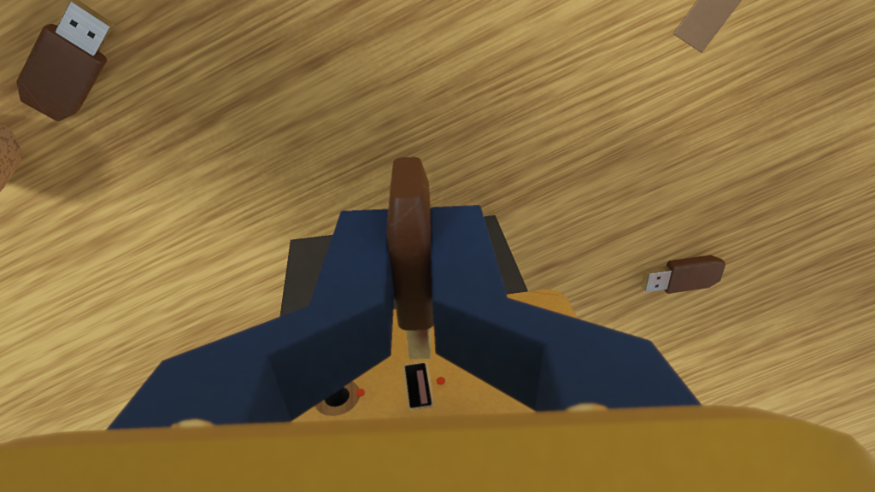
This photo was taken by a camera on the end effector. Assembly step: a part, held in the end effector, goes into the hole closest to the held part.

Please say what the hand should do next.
Tilt the part's rear end 4° further from the camera, pivoting on its tip. Turn it 7° anticlockwise, as seen from its rear end. Move the part 2 mm to the left and 1 mm nearer to the camera. Then slide it straight in.
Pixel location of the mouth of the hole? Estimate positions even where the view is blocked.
(417, 384)
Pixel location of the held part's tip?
(420, 337)
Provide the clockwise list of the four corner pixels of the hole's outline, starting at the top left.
(404, 365), (425, 362), (432, 405), (409, 408)
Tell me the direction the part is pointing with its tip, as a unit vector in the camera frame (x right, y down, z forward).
[0.03, 0.77, 0.64]
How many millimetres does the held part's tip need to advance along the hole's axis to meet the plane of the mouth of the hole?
14 mm
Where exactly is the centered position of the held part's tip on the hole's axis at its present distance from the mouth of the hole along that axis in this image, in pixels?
(413, 339)
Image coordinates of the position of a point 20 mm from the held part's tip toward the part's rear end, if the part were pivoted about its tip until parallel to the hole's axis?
(412, 263)
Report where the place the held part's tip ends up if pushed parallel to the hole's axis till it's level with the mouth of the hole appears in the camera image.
(424, 382)
